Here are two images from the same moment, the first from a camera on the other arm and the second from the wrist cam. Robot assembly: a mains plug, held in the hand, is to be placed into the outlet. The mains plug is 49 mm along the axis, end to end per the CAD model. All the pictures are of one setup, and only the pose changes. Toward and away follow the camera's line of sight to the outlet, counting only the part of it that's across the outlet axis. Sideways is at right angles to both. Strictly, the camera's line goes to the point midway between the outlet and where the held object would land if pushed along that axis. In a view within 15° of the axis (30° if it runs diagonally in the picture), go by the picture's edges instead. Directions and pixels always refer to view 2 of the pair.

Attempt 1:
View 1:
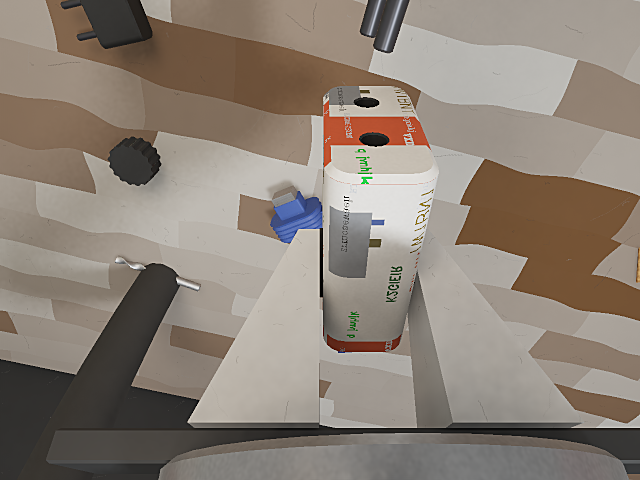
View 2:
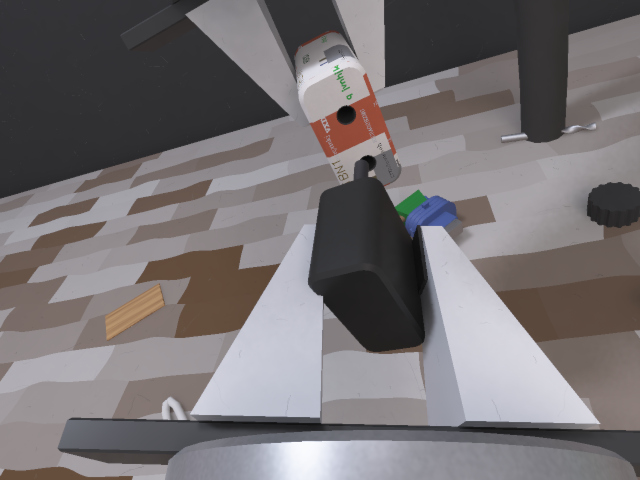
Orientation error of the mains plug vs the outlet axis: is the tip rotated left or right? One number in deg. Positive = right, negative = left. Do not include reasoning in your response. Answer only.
14.0

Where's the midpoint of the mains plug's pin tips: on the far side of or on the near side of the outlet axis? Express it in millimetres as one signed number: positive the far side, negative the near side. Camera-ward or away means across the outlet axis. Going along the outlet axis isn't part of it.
10.9

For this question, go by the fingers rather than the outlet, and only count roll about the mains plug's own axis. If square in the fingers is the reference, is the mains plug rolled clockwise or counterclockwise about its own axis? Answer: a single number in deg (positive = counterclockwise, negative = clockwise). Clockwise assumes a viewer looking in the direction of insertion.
27.7

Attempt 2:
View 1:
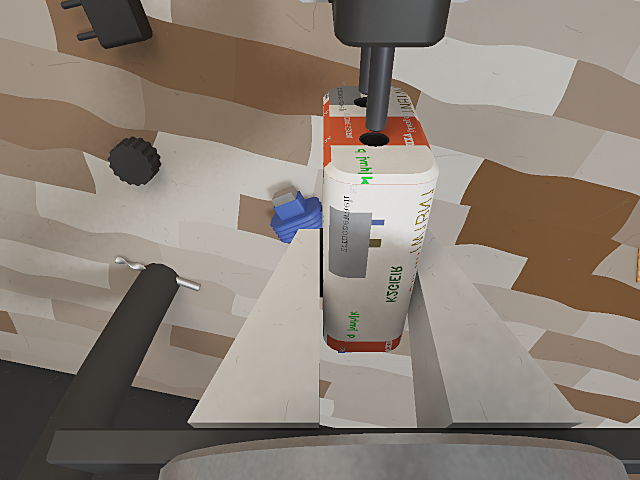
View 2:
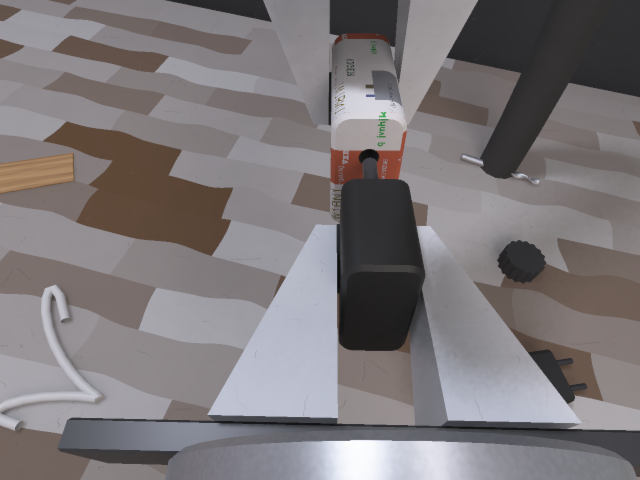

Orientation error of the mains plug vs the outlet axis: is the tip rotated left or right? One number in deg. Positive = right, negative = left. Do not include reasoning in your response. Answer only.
0.0

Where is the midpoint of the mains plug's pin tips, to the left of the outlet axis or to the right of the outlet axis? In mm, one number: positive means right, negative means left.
0.0

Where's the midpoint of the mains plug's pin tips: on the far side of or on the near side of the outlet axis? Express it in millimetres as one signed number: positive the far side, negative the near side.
0.0

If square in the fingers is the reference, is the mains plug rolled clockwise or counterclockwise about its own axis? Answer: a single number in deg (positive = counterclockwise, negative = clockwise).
0.0

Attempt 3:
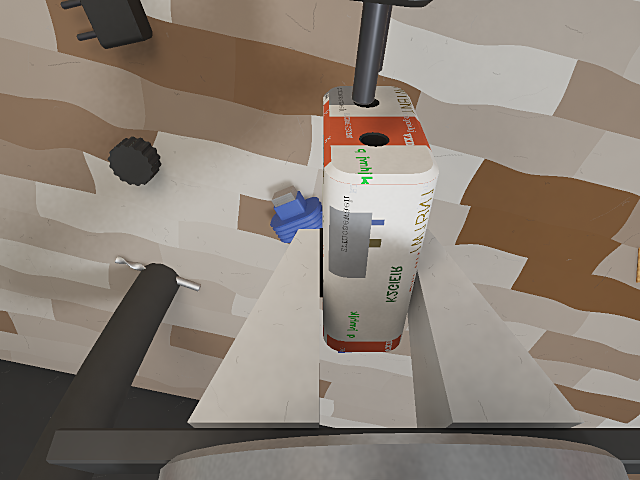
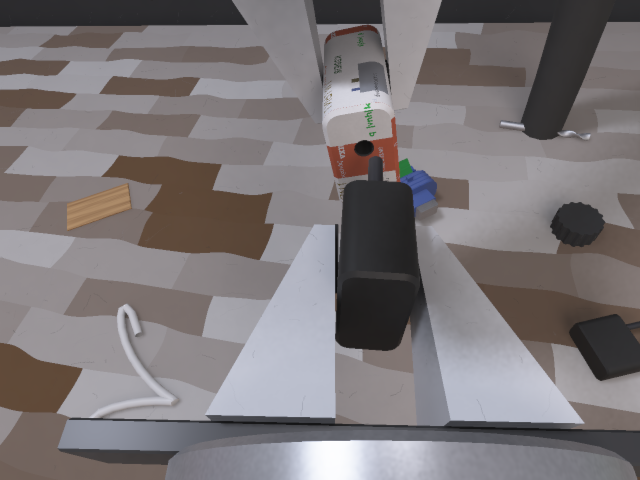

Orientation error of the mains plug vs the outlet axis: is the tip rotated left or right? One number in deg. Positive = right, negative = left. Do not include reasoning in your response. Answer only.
3.9

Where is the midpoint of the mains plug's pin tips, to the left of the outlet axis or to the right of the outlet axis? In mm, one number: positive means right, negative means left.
1.3

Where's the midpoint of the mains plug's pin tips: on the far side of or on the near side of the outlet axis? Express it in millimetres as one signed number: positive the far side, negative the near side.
-1.7

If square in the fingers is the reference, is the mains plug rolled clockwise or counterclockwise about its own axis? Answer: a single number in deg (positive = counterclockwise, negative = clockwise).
0.0
